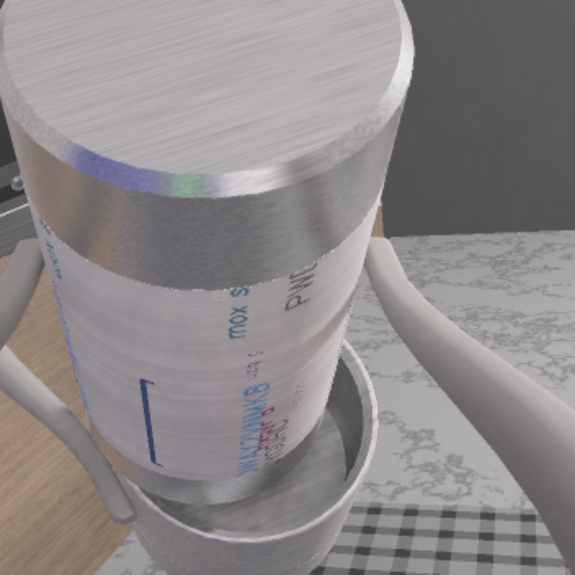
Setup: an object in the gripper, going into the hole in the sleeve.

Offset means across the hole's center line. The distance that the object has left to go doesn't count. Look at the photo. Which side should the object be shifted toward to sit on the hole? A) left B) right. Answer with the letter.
B
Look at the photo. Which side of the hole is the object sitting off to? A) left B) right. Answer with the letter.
A
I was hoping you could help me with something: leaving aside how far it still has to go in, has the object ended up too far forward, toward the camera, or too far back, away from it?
back
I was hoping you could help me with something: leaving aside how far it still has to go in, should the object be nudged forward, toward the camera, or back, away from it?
forward
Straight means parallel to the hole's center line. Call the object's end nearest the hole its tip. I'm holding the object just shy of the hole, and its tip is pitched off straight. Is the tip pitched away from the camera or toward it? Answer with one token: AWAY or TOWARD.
TOWARD
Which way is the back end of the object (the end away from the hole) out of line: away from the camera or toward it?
Away from the camera
